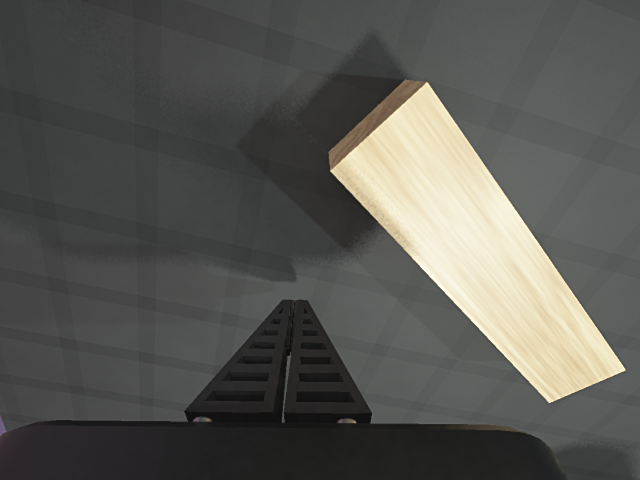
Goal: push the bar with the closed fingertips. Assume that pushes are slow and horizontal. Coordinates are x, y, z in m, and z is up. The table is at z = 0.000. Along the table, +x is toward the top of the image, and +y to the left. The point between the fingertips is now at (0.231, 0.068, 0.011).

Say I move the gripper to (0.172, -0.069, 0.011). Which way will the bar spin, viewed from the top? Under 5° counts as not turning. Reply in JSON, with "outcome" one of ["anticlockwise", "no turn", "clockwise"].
{"outcome": "no turn"}
